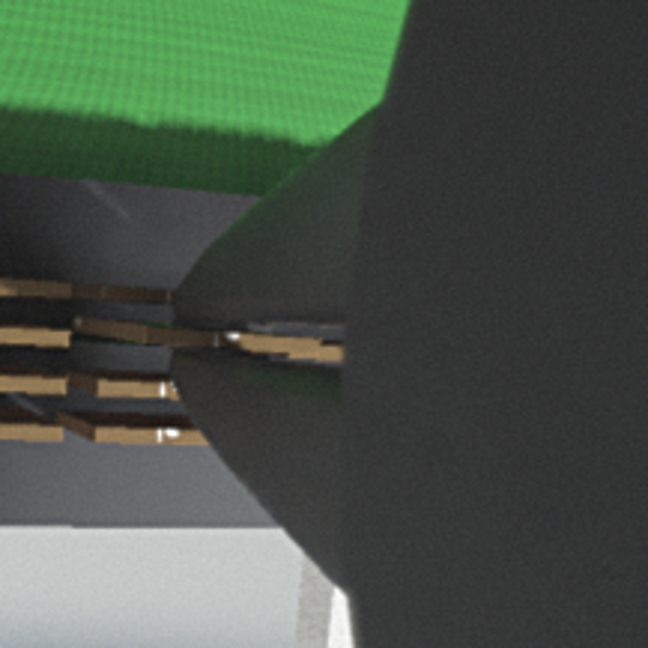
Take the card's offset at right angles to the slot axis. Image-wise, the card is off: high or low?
High

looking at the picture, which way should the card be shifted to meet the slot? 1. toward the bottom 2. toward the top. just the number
1
